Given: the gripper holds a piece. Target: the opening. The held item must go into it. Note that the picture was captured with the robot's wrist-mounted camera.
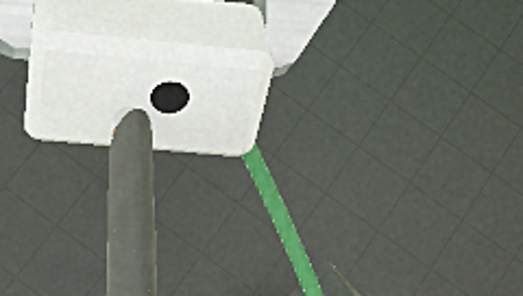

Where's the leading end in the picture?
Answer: x=130, y=121
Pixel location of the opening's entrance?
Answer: x=169, y=97
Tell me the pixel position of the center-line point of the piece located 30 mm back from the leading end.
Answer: x=130, y=252
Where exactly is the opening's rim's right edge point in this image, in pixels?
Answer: x=189, y=96
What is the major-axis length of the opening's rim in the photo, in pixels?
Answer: 39 px
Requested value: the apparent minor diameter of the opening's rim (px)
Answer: 31 px
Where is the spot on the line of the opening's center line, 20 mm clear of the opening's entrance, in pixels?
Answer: x=178, y=180
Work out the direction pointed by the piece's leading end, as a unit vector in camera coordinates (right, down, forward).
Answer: [-0.02, -0.64, 0.77]
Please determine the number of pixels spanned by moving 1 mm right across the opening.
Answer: 6.5
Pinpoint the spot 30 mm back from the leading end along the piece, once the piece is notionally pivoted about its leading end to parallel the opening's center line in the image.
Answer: x=137, y=254
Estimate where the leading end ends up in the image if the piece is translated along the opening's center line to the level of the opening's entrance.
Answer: x=130, y=115
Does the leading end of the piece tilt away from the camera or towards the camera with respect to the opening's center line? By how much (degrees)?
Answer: away, 0.8 degrees
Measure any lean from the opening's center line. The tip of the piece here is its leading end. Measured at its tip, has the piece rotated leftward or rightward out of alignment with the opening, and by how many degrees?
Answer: Rightward, 1.5°
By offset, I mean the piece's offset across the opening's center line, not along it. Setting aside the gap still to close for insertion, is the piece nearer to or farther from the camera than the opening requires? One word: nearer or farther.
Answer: farther
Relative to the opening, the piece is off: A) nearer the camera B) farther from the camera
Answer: B
